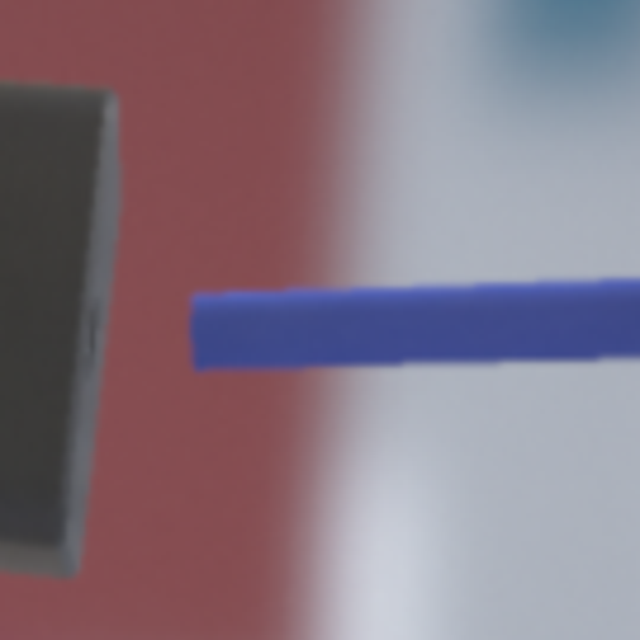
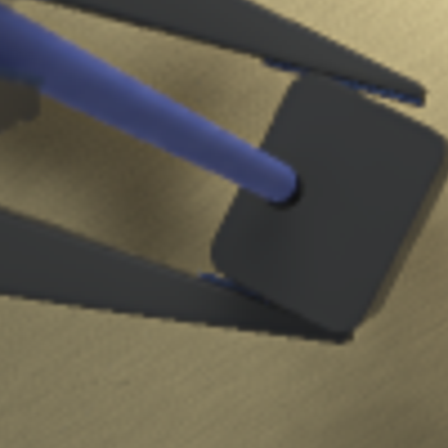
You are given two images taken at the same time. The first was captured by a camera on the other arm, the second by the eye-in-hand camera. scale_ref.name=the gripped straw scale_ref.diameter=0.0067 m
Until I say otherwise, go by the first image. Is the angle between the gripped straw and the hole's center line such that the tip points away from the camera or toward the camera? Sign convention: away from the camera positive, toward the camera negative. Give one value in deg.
7.5

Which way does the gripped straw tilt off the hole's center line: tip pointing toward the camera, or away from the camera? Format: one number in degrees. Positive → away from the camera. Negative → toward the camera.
7.5

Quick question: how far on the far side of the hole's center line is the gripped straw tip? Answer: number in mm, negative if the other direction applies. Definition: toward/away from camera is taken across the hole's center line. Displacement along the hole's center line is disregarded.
0.5

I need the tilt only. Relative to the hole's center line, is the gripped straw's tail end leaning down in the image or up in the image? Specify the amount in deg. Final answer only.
Up, 6.8 deg

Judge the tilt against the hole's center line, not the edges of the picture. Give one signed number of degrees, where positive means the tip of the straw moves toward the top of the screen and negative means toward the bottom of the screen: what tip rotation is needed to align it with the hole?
6.8

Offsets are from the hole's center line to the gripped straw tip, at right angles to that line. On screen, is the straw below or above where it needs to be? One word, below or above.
above

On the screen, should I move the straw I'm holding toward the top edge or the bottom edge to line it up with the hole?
bottom
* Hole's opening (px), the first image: (92, 338)
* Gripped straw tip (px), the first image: (195, 332)
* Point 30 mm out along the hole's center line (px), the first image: (443, 370)
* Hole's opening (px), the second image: (282, 189)
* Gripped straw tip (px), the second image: (277, 181)
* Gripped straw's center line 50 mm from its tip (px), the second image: (175, 129)
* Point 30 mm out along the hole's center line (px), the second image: (248, 188)
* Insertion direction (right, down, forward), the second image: [0.26, 0.04, 0.96]
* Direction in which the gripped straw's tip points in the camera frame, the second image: [0.36, 0.18, 0.92]
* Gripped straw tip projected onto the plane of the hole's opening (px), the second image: (286, 182)
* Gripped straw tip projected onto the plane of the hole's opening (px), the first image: (94, 323)
